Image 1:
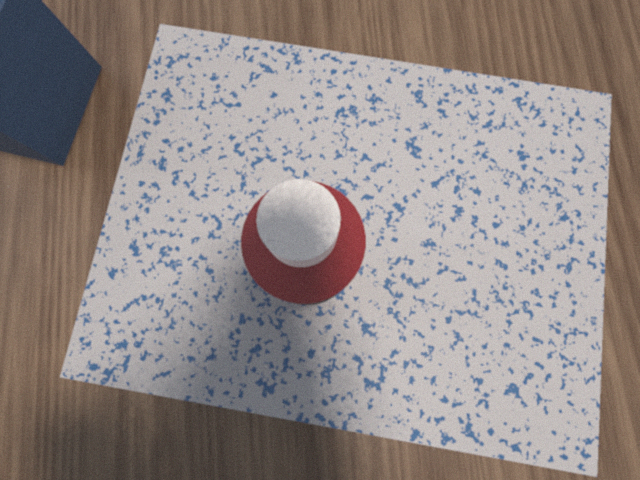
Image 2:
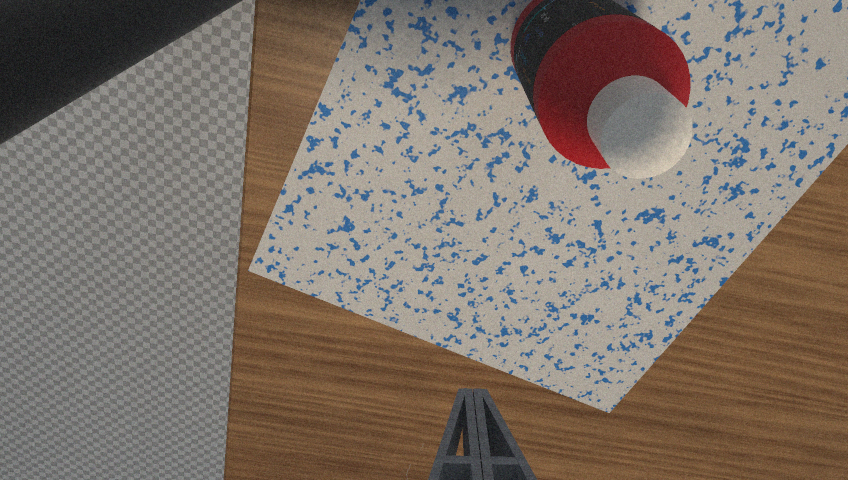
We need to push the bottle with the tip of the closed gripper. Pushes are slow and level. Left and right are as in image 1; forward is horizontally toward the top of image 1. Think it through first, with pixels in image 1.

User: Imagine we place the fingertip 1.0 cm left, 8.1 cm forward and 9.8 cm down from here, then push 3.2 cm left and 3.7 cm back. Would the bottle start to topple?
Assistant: Center of mass: (306, 252)
Path: (371, 140) to (280, 241)
The push is 12.8 cm up, and the edge of the base is 2.7 cm past the center of mass.
Tipping takes table friction over about 0.2, and most tables have more.
Answer: Yes.
